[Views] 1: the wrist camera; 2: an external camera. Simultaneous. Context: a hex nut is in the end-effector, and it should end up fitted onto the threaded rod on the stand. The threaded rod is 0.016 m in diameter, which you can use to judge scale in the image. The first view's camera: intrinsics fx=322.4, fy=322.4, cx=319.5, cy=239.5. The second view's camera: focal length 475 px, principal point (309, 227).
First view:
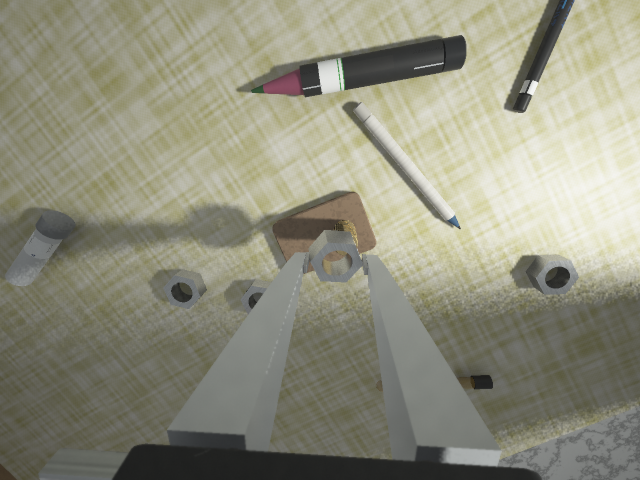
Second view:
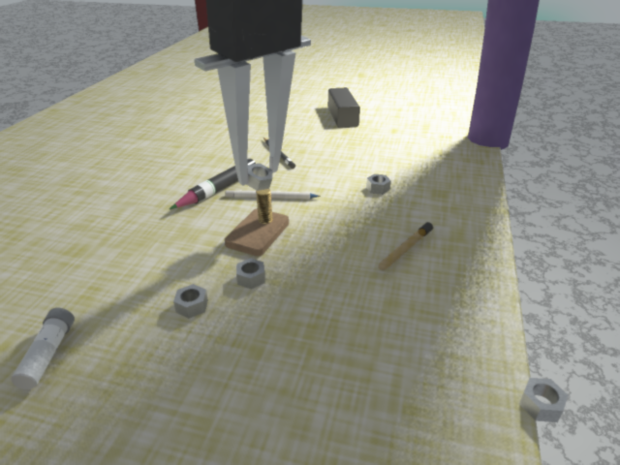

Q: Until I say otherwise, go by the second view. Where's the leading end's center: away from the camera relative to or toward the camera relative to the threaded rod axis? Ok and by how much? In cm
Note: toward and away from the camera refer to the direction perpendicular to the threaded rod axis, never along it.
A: Toward, 0.40 cm
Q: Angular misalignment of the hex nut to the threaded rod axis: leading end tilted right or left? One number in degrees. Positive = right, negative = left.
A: -17.2
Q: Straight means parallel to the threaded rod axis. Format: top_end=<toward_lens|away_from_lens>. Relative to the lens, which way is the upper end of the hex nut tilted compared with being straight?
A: top_end=toward_lens
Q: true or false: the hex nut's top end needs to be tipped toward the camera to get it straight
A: false
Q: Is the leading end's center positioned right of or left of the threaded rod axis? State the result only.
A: Left
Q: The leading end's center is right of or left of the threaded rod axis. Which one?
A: Left
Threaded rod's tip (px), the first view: (345, 244)
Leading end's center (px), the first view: (333, 249)
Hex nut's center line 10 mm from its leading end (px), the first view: (336, 259)
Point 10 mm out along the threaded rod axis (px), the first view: (345, 248)
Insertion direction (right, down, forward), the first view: [0.06, -0.26, 0.96]
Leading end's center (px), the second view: (257, 182)
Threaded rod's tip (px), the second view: (263, 190)
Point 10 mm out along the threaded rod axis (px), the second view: (262, 182)
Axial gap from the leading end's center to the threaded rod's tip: 1.28 cm
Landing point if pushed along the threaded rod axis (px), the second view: (257, 193)
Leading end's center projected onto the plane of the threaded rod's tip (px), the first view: (334, 243)
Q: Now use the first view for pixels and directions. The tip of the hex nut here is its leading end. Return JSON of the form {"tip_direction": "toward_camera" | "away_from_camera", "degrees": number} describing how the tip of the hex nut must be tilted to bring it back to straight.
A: {"tip_direction": "away_from_camera", "degrees": 17.1}
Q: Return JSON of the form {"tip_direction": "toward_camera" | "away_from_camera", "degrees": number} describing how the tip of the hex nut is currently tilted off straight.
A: {"tip_direction": "toward_camera", "degrees": 17.1}
